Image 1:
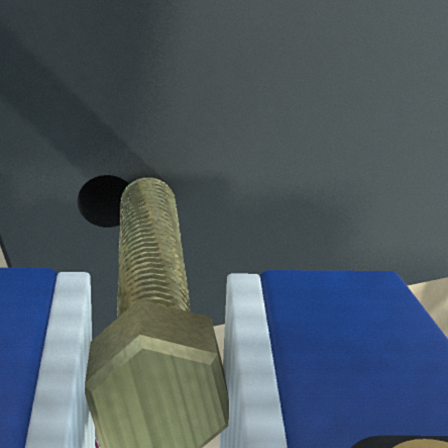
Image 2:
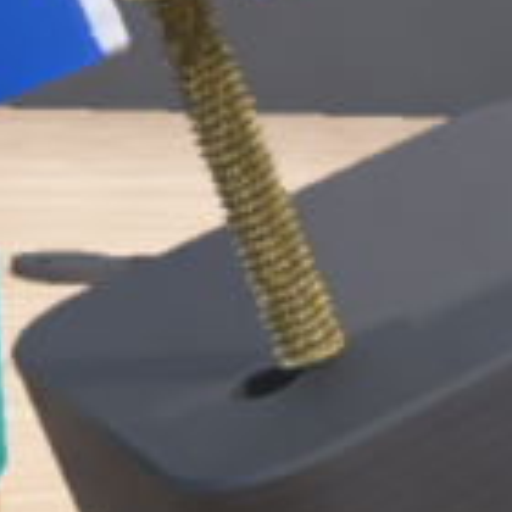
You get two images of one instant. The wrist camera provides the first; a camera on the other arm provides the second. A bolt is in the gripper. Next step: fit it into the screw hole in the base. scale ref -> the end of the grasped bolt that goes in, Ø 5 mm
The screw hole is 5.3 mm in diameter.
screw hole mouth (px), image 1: [107, 201]
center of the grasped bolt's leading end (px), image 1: [147, 202]
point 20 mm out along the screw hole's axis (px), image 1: [100, 339]
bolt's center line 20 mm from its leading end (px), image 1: [153, 305]
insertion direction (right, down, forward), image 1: [-0.03, -0.44, 0.90]
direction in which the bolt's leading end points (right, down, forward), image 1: [-0.04, -0.31, 0.95]
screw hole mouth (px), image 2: [267, 381]
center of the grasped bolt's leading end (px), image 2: [313, 355]
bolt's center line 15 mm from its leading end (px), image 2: [236, 156]
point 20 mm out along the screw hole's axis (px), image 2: [164, 119]
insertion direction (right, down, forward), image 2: [0.31, 0.90, 0.30]
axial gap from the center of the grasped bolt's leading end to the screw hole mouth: 0.5 mm
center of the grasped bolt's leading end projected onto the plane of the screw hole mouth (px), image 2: [315, 361]
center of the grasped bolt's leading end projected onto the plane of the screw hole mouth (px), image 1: [147, 199]
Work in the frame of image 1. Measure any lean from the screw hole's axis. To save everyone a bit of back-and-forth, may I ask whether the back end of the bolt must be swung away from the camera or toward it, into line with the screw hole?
Away
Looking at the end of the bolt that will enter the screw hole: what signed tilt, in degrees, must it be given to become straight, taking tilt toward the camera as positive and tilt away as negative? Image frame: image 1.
8°
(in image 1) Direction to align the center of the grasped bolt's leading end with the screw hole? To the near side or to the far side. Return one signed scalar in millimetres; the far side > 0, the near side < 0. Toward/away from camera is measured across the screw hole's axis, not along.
0.2
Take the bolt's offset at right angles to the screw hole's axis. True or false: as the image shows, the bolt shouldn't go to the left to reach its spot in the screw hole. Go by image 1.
False
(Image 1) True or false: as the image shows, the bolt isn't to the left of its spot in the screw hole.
True
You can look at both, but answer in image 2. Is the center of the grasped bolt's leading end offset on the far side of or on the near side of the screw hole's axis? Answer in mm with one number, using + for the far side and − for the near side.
0.2
